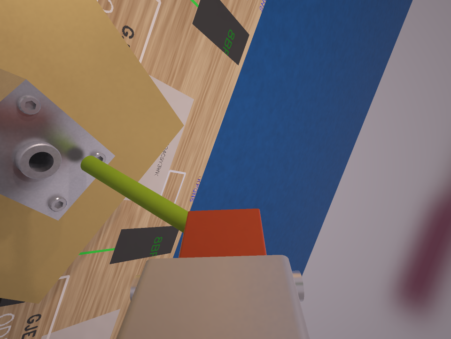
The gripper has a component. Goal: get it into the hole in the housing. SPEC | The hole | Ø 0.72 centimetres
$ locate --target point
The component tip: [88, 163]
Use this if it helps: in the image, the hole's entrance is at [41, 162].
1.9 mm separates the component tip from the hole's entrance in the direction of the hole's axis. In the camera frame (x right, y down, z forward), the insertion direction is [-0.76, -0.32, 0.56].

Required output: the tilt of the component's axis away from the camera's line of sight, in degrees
45.6
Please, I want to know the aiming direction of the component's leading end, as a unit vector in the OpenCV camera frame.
[-0.85, -0.41, 0.34]
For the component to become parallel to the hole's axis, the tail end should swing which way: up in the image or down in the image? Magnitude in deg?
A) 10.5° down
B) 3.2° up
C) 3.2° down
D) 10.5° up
D
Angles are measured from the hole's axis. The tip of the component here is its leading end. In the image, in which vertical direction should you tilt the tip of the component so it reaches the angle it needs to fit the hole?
Down
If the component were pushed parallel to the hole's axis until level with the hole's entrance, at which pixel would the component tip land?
[86, 161]
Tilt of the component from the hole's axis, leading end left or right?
left
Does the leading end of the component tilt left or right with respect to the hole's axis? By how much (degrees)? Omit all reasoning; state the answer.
9.6° left
